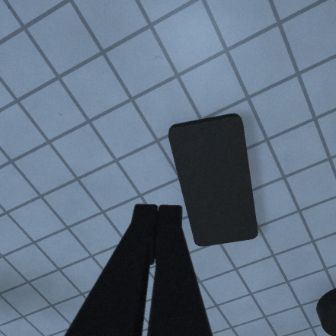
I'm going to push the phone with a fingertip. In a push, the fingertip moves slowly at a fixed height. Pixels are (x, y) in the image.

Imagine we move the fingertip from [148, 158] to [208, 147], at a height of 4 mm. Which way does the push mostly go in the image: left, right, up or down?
right

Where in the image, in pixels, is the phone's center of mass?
[216, 186]

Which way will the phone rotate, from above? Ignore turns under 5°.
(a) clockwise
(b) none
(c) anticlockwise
a
